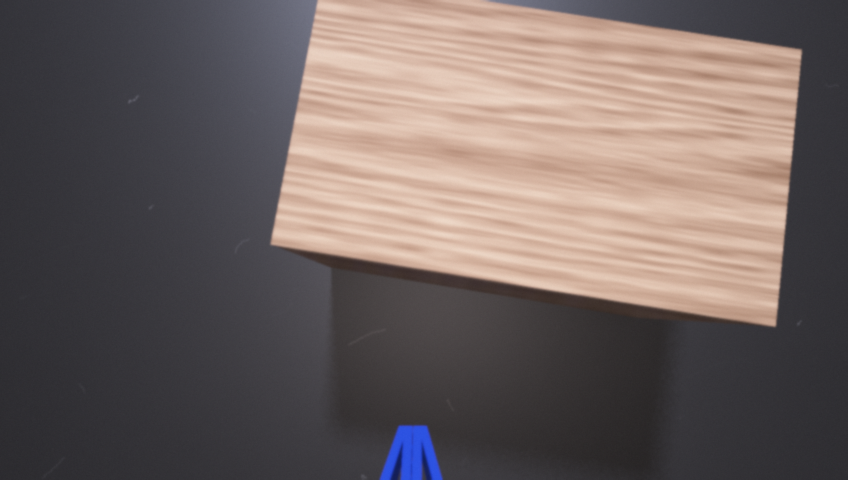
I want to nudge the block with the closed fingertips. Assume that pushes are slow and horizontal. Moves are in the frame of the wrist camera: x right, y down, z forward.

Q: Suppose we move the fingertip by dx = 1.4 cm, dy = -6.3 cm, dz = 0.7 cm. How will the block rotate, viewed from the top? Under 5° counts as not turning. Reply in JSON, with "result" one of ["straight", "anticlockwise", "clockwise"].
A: {"result": "clockwise"}

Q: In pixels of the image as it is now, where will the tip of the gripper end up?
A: (470, 178)

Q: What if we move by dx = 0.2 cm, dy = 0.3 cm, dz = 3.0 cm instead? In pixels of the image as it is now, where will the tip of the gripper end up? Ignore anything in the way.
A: (422, 410)

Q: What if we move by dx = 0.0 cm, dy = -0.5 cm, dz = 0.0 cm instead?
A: (412, 414)

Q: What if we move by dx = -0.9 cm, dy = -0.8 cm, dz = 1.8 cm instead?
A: (379, 384)

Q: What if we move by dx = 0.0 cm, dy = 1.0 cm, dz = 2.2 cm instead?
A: (414, 443)
